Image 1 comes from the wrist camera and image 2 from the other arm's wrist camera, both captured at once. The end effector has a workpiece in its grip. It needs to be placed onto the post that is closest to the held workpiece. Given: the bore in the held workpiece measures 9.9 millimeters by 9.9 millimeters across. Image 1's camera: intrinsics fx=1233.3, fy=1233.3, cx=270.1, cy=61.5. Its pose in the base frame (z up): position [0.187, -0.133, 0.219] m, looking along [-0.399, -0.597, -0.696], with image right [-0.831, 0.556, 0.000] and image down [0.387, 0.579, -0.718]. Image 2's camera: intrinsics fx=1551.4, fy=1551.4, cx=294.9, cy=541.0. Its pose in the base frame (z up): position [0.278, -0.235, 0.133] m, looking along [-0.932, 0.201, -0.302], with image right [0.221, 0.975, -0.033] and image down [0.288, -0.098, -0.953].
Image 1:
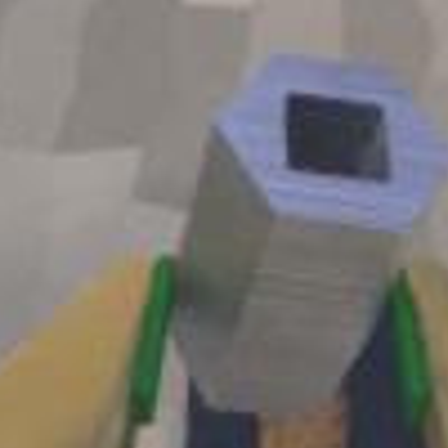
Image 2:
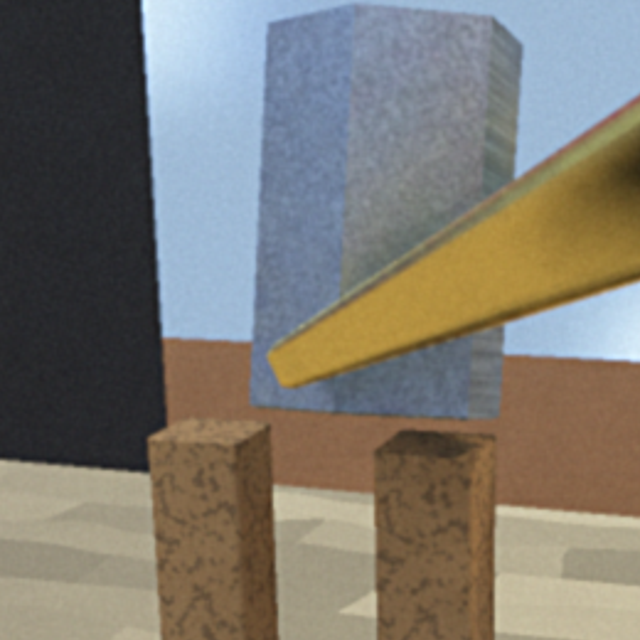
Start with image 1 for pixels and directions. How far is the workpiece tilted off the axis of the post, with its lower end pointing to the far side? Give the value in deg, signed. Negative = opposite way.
0
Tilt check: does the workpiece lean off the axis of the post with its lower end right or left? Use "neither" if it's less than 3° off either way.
left
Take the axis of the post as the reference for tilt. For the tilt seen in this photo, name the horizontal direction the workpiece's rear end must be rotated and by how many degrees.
Left, 12°
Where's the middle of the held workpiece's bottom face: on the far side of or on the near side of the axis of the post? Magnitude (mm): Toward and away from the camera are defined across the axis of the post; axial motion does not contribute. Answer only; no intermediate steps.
far side, 4 mm
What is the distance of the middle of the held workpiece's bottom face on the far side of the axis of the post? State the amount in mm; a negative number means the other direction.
4
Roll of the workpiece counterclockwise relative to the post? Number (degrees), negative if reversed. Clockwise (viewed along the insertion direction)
0
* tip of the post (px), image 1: (302, 385)
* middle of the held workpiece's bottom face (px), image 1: (262, 333)
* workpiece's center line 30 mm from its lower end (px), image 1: (327, 161)
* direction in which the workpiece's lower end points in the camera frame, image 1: [-0.21, 0.70, 0.69]
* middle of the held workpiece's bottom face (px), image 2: (375, 413)
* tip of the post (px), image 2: (435, 443)
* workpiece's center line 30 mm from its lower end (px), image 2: (394, 75)
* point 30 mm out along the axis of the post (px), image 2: (433, 110)
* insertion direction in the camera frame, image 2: [0.03, 0.95, 0.30]
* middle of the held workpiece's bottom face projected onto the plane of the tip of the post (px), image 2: (376, 452)
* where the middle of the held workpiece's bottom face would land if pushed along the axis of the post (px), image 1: (262, 352)
